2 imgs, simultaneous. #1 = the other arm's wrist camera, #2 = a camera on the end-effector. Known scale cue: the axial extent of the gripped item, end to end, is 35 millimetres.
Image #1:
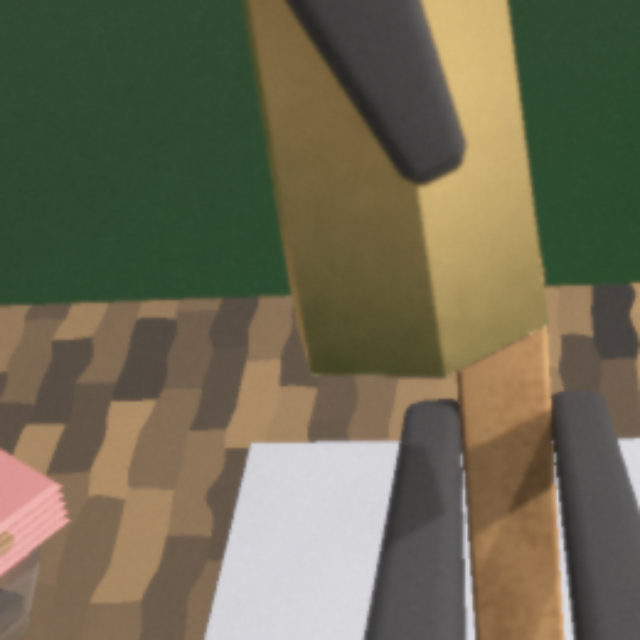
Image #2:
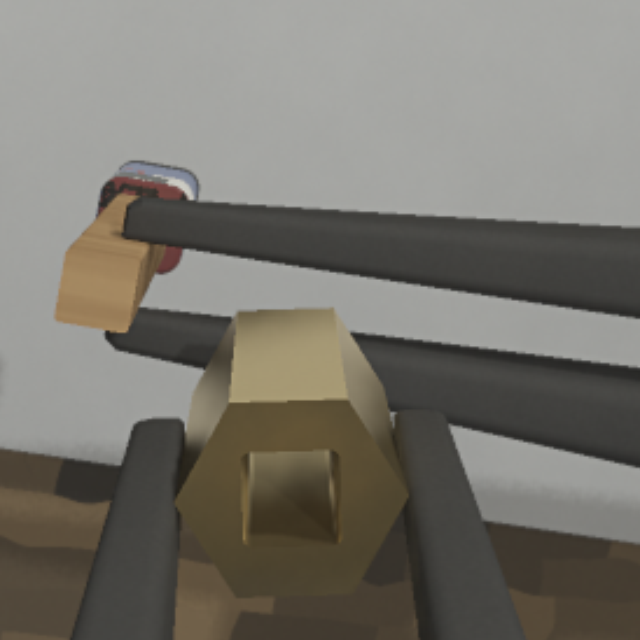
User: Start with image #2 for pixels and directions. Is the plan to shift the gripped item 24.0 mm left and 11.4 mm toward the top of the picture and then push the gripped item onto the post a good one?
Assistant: No. Tilt the gripped item's rear end 4° toward the top of the picture, pivoting on its leading end. Turn it 12° clockwise, as seen from its rear end. Then make that move, and push it straight on.
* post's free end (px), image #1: (496, 268)
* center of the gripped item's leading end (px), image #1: (419, 327)
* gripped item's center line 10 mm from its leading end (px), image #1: (403, 218)
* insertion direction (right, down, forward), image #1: [0.06, 0.98, 0.21]
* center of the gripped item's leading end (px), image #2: (288, 388)
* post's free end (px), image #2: (96, 291)
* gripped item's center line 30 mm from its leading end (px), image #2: (290, 480)
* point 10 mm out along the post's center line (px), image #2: (86, 306)
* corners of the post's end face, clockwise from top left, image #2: (66, 247), (140, 260), (127, 334), (53, 321)
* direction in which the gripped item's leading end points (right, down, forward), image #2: [0.00, -0.12, 0.99]
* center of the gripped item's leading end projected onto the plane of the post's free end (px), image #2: (287, 380)
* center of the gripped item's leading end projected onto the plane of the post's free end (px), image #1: (422, 374)
